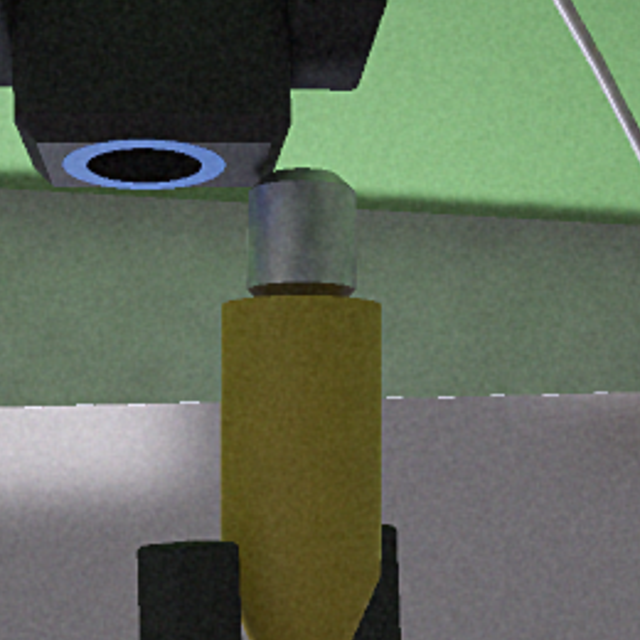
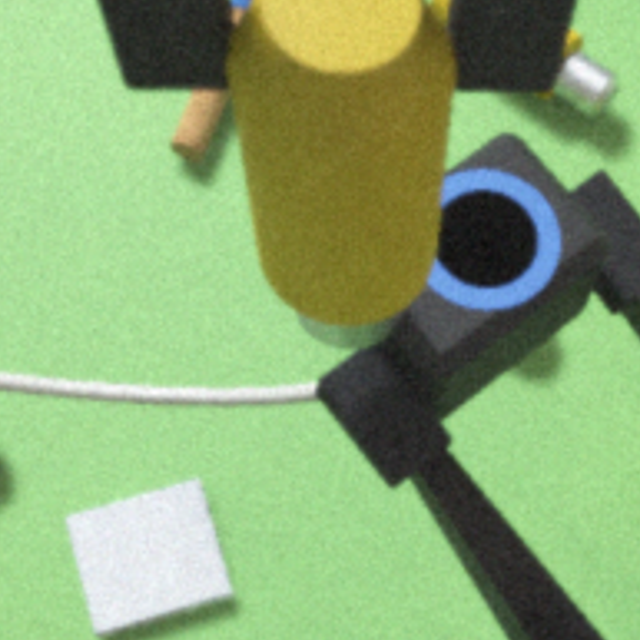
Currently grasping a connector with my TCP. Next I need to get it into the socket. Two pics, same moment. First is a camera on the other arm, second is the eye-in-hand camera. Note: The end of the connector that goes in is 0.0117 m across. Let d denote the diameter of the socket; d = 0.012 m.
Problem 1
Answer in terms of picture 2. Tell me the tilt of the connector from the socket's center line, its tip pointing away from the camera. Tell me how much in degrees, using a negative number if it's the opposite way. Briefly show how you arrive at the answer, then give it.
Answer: Tip at x=348, y=306
50 mm back along its center line: x=341, y=4
If it were straight, that would be at x=341, y=36
The difference has a component of 32.2 px away from the camera
At about 12.37 px/mm, that's 32.2 / 12.37 = 2.6 mm
Its tail end leans asin(2.6 / 50) = 3° that way, so its tip points toward the camera
Answer: -3
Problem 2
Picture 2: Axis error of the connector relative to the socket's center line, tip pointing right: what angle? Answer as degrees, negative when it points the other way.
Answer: 0
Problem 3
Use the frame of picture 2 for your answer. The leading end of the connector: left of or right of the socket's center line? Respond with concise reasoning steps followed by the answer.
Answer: Tip at x=348, y=306, socket at x=485, y=238
Gap along the axis ≈ 0.4 mm
Pushed straight in, it lands at x=348, y=307
Its miss has a component of 128.9 px left
Scale that way ≈ 9.18 px/mm
Offset = 128.9 / 9.18 = 14.0 mm
Answer: left
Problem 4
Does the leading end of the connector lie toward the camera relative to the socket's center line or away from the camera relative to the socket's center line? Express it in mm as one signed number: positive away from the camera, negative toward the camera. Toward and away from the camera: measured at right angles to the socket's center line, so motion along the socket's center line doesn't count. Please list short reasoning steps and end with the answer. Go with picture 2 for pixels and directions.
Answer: Picture 2: tip at x=348, y=306, socket at x=485, y=238
Picture 1: tip at x=301, y=177, socket at x=144, y=166
Let g be the gap along the axis, d the offset away from picture 2's camera, and s the offset to the right in picture 2
s ≈ -14.0 mm
In picture 2 it looks -10.1 mm out along the axis: 0.43 g + 0.9 d + 0.1 s = -10.1
In picture 1 it looks 1.1 mm out along the axis: 0.95 g + 0.21 d - 0.21 s = 1.1
Solving: g = 0.2 mm, d = -9.8 mm
Answer: -9.8
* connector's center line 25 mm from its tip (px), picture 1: x=300, y=407
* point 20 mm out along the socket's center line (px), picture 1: x=149, y=357
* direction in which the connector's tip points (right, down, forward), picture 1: [0.00, -1.00, 0.01]
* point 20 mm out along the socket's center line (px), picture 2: x=504, y=148
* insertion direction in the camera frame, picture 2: [-0.10, 0.24, 0.96]
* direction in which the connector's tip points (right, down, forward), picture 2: [-0.09, 0.30, 0.95]
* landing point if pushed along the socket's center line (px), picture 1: x=301, y=174
